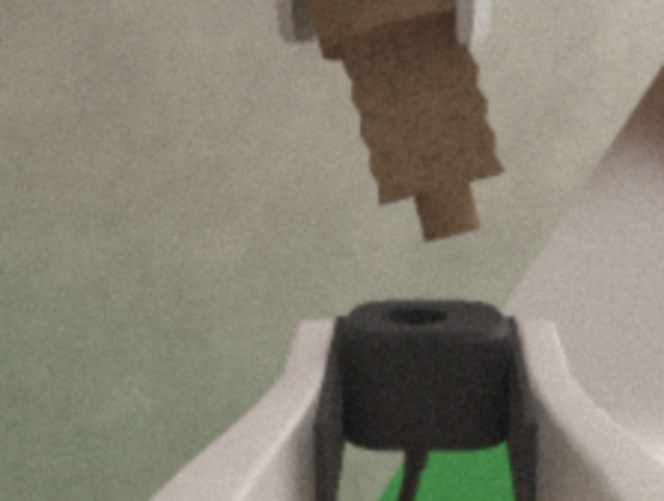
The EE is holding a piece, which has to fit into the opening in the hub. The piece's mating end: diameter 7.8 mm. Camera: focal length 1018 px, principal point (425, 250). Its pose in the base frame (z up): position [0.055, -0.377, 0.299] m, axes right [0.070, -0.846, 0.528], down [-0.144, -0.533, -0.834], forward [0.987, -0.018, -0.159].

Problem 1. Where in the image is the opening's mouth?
(415, 316)

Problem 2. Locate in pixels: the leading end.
(453, 235)

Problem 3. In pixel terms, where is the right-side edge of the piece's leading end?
(481, 228)

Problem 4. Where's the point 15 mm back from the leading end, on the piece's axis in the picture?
(425, 126)

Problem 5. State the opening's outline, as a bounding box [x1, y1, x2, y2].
[383, 307, 447, 324]

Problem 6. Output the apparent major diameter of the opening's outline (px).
64

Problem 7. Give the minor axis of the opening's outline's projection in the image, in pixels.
17

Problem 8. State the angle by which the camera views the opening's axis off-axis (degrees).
75

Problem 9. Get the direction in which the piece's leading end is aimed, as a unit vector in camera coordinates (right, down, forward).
[0.25, 0.97, 0.03]

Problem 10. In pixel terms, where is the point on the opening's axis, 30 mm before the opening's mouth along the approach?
(415, 94)

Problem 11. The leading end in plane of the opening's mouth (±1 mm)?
no

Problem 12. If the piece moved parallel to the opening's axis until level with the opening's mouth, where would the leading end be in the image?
(452, 319)

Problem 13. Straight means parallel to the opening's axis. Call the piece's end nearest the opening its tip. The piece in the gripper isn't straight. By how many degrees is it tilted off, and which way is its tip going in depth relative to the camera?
10°, tip toward the camera

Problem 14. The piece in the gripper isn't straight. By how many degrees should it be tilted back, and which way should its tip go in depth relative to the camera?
10°, tip away from the camera

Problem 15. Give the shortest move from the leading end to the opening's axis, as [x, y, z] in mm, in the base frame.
[1.5, 4.4, -2.6]

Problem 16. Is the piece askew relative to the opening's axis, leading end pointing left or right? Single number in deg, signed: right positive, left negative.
15

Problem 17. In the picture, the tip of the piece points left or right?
right

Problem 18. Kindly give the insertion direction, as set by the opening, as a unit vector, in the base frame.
[0.05, -0.53, -0.85]

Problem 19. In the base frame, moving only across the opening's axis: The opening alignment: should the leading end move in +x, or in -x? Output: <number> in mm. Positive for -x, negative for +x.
-2

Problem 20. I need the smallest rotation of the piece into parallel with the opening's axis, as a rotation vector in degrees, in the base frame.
[15, -7, 5]
